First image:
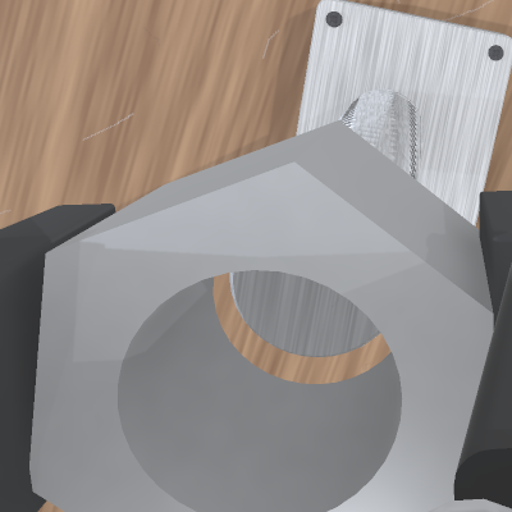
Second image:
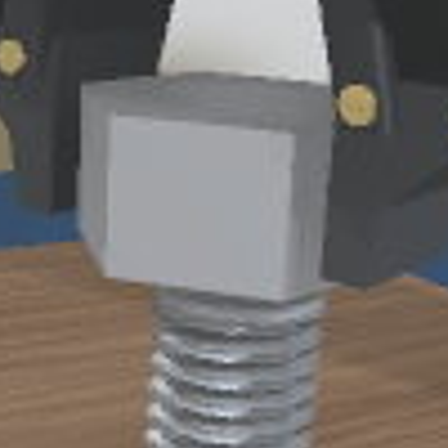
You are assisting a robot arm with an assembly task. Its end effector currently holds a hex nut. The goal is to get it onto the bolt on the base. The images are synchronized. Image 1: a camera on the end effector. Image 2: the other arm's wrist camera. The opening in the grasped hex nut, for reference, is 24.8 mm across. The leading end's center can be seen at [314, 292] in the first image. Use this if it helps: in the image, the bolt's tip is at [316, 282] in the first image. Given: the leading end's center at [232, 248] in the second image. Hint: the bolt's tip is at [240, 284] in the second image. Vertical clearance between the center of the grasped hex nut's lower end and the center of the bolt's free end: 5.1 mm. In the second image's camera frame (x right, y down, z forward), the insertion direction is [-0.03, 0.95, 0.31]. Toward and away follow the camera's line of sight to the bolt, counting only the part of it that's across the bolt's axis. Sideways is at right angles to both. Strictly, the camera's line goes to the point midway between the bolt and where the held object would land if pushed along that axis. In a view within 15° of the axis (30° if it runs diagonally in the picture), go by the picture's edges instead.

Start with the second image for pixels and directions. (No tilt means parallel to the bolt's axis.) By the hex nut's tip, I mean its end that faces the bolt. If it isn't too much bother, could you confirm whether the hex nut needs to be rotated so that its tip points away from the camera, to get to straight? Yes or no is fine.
No
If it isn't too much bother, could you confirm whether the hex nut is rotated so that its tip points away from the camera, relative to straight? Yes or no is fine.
Yes
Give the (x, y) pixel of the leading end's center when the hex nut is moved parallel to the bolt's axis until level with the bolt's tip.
[229, 285]
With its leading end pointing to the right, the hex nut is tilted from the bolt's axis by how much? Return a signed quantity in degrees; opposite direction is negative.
0.5
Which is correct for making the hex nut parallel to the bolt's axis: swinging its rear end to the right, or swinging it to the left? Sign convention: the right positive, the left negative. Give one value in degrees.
0.5
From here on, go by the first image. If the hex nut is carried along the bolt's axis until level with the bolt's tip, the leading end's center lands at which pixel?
[323, 273]
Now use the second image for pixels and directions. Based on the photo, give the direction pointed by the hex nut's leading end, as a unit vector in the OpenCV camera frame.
[-0.01, 0.94, 0.34]
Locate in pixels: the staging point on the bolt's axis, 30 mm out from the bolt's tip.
[255, 63]
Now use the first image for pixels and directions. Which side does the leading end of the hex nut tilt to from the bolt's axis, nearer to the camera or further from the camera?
Further
